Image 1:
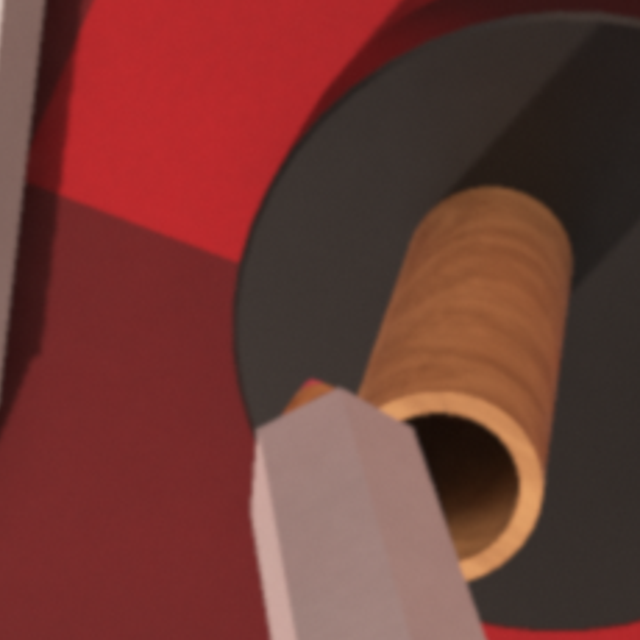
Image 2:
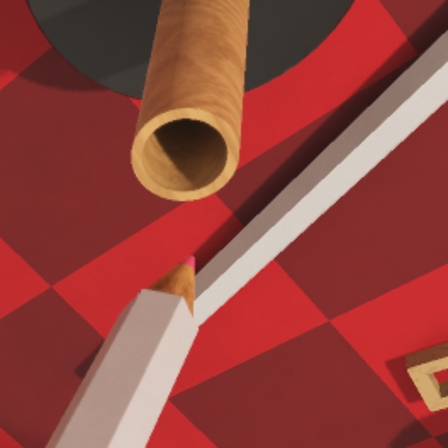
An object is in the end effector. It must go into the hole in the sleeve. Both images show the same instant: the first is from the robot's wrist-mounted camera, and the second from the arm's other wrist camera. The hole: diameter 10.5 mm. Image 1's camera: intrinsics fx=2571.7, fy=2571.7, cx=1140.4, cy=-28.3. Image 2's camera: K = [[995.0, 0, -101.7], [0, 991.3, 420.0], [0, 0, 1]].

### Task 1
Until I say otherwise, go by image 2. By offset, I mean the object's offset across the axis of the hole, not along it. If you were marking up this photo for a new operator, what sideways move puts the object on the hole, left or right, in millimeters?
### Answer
Left, 2 mm
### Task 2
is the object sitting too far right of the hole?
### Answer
yes
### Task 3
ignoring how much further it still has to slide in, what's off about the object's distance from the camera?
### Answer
it's too far
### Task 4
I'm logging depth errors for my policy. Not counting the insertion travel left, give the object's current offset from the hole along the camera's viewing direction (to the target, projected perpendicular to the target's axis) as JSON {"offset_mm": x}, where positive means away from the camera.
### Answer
{"offset_mm": 11}
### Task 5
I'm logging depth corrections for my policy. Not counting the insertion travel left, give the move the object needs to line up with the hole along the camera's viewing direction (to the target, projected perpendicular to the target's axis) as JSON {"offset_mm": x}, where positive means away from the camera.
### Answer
{"offset_mm": -11}
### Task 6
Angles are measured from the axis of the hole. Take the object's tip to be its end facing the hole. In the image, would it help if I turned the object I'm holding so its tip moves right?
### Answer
No
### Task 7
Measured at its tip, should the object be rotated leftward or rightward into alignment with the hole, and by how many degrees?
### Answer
Leftward, 11°
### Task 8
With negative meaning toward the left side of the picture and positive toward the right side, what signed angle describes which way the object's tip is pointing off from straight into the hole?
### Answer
+11°
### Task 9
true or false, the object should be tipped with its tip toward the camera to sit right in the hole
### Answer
true
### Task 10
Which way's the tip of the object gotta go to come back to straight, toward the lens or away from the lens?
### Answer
Toward
